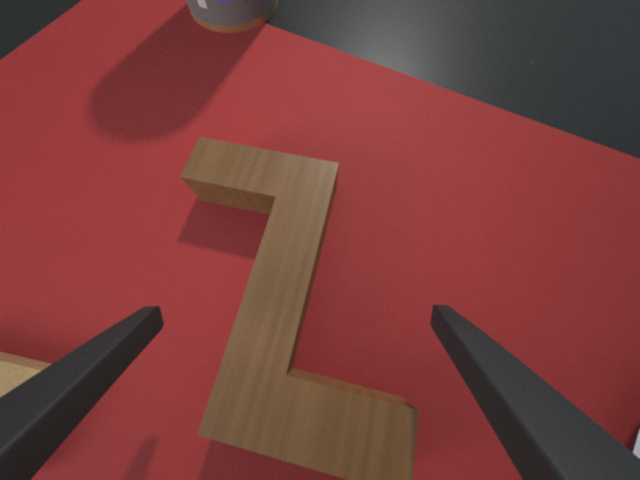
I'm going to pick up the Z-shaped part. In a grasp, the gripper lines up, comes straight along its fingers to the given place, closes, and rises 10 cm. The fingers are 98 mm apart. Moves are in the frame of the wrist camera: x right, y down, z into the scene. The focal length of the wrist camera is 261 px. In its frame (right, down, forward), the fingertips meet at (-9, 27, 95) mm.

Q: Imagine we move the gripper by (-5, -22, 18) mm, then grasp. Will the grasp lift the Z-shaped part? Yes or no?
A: No

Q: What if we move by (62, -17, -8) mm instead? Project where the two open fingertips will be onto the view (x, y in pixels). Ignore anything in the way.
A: (332, 270) and (628, 268)

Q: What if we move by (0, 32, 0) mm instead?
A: (161, 401) and (431, 401)

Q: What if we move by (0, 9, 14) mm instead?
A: (182, 327) and (416, 326)

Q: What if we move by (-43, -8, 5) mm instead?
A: (59, 291) and (313, 290)

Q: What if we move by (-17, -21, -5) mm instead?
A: (103, 259) and (388, 257)

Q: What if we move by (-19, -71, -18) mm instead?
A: (60, 93) and (393, 88)

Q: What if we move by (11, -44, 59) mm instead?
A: (240, 211) and (407, 210)

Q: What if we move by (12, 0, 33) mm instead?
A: (227, 296) and (428, 295)
